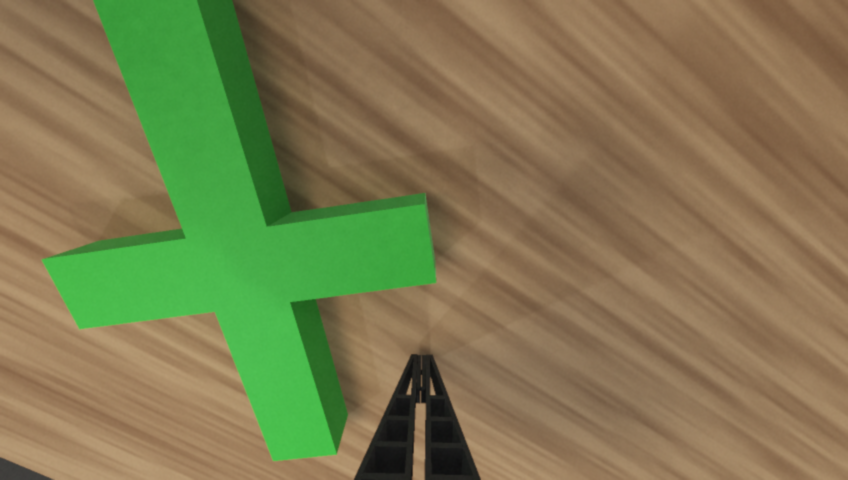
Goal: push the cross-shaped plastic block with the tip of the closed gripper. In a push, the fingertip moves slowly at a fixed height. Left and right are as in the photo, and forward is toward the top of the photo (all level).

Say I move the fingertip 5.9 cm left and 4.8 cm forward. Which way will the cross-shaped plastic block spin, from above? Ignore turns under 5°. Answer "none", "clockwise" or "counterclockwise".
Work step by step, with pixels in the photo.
The push goes from (421, 361) to (260, 249).
In the photo, it goes mostly left.
The center of mass is at (254, 260). Projected to the push's height, it's at (262, 254).
The push's line passes through the center of mass.
Pushing left, through the center of mass, slides it with almost no turn.
Answer: none
